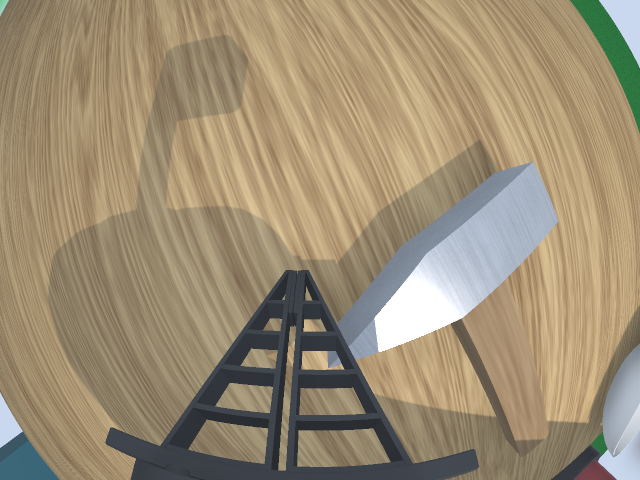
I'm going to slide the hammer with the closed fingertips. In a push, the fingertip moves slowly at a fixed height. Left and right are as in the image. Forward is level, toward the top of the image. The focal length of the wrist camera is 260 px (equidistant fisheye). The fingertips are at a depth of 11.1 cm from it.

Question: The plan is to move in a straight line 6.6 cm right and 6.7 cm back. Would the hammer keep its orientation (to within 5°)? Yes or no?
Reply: No
